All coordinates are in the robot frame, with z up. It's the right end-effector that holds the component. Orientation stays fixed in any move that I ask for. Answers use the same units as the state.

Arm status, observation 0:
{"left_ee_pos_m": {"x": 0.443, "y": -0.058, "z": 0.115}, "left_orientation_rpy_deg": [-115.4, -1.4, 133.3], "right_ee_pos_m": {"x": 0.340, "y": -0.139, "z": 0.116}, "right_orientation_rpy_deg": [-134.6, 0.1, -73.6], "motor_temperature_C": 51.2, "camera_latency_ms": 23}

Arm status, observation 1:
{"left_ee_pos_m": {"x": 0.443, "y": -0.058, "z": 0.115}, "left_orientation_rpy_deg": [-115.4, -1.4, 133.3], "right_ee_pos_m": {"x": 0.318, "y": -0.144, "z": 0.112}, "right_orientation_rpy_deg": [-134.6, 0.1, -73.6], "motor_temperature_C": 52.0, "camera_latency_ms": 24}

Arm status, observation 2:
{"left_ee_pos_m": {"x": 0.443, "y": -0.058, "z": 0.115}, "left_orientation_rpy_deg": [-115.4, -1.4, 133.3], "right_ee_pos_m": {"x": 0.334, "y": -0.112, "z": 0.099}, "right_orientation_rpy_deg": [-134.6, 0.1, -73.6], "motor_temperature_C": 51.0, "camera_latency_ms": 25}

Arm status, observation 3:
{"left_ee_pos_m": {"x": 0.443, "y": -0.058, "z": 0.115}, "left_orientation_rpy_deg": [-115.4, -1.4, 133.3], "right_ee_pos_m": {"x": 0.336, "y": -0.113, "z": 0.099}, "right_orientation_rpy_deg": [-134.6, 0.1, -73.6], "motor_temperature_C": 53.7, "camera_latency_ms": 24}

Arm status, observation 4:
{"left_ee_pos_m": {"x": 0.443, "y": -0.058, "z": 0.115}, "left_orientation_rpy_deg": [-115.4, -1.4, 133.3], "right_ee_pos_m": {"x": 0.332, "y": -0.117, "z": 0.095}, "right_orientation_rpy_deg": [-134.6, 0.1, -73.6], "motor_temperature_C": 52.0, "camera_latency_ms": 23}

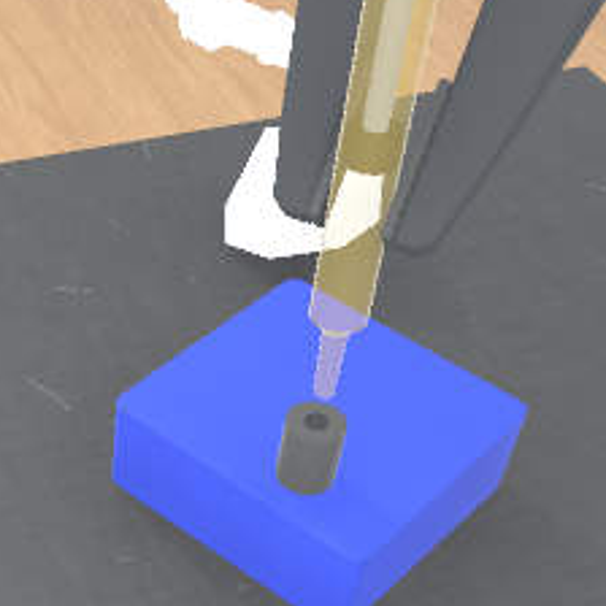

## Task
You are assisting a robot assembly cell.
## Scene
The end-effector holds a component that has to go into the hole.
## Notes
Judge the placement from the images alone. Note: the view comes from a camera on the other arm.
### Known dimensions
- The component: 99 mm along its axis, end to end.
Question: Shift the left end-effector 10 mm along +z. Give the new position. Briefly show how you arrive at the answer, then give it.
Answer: Now at {"x": 0.443, "y": -0.058, "z": 0.115}
Move by {"x": 0.000, "y": 0.000, "z": 0.010}
x: 0.443 + 0.000 = 0.443
y: -0.058 + 0.000 = -0.058
z: 0.115 + 0.010 = 0.125
Answer: {"x": 0.443, "y": -0.058, "z": 0.125}
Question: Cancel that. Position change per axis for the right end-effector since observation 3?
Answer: {"x": -0.004, "y": -0.004, "z": -0.004}
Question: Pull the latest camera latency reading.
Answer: 23 ms
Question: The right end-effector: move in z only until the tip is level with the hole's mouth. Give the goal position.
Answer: {"x": 0.332, "y": -0.117, "z": 0.076}
